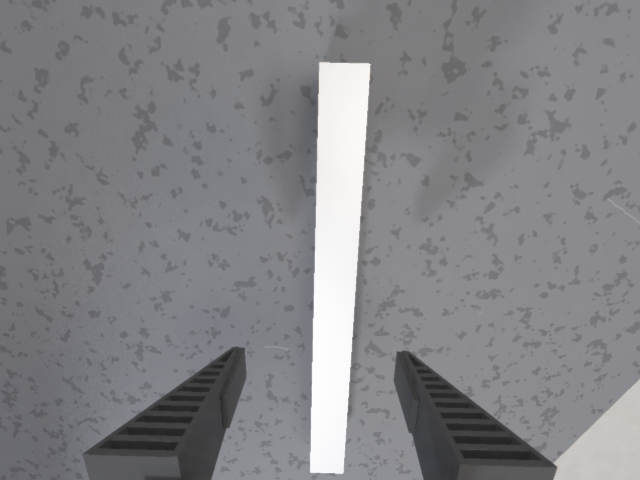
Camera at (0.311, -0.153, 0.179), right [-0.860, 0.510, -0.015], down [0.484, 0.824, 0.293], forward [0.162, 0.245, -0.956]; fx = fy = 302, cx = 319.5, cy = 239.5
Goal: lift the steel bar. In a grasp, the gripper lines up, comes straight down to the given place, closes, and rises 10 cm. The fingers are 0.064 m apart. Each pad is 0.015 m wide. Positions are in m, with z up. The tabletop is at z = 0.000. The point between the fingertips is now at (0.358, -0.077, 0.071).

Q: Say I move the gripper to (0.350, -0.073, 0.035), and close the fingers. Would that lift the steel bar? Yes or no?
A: No

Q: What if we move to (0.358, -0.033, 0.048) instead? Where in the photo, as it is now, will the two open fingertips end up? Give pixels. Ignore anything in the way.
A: (303, 392) and (422, 395)

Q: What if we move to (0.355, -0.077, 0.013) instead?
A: (273, 296) and (377, 298)
